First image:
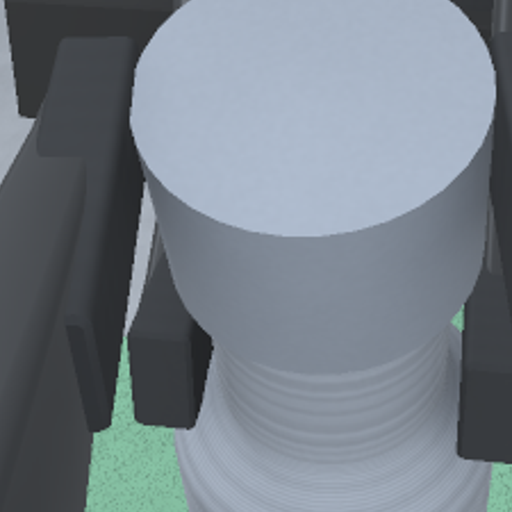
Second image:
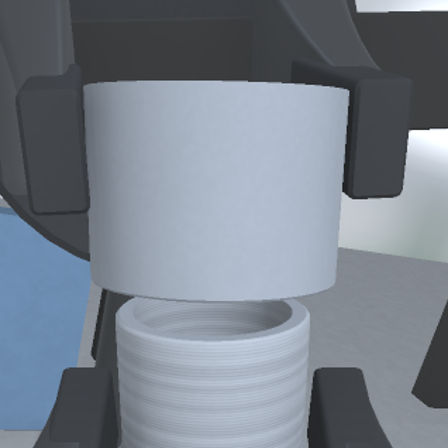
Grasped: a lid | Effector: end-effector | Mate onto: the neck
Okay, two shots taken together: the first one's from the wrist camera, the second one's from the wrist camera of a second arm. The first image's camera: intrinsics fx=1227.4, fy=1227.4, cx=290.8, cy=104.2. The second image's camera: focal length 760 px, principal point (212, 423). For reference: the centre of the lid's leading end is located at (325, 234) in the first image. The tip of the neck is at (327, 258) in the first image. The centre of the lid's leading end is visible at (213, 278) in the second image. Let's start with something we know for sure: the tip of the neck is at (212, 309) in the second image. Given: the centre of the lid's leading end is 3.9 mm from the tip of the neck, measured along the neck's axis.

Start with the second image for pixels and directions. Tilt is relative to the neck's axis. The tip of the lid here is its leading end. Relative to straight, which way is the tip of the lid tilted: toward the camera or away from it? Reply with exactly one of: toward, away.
toward
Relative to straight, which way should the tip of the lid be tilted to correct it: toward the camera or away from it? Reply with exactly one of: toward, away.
away
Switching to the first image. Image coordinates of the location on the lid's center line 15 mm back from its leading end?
(315, 135)
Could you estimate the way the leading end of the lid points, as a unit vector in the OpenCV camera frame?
[0.08, 0.65, 0.76]
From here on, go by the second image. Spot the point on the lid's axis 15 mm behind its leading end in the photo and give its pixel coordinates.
(215, 150)
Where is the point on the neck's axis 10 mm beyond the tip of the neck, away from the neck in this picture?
(212, 229)
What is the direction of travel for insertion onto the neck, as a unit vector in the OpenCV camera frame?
[0.00, 0.90, 0.43]
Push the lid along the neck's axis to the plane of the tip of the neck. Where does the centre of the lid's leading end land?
(213, 309)
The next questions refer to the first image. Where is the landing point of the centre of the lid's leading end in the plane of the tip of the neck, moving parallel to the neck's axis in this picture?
(326, 259)
